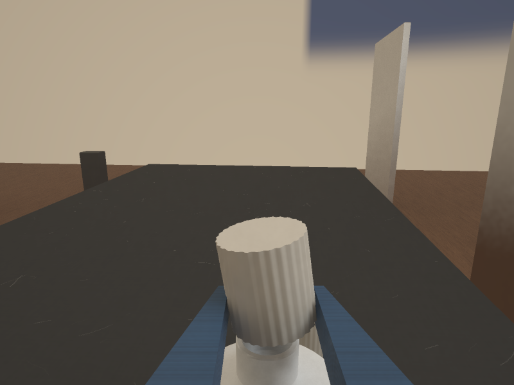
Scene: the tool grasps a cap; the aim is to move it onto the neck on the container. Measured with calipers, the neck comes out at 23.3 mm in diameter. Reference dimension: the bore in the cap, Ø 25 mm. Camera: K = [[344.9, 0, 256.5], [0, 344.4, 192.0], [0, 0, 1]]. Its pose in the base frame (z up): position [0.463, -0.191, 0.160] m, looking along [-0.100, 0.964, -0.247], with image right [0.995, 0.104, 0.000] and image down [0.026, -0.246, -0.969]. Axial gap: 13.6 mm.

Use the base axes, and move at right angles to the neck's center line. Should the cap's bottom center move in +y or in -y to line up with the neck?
+y
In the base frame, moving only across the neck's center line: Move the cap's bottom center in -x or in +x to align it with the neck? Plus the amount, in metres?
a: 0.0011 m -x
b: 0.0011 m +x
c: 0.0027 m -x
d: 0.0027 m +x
c
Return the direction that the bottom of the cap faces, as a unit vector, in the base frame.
[0.14, 0.02, -0.99]
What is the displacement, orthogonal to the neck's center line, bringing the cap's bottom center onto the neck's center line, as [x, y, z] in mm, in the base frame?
[-2.7, 7.4, 0.0]
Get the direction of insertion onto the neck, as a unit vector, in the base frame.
[0.00, 0.00, -1.00]
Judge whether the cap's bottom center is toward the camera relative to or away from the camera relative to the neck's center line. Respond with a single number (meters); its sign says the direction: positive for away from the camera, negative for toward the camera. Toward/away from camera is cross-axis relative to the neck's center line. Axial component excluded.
-0.0076
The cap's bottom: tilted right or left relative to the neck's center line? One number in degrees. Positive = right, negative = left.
8.3
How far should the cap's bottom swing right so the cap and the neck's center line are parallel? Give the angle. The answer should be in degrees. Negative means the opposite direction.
-8.3
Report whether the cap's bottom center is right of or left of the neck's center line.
Right
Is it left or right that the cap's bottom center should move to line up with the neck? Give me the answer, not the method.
Left
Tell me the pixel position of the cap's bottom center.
[273, 317]
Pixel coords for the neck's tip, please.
[267, 337]
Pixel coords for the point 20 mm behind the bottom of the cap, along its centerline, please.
[265, 263]
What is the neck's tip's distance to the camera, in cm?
13.8 cm
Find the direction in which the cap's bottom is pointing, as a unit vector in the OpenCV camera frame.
[0.14, 0.96, 0.25]
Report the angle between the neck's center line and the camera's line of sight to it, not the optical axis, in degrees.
52.9°
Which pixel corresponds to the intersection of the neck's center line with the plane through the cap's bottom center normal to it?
[267, 304]
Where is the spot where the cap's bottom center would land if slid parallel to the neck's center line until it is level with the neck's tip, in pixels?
[273, 351]
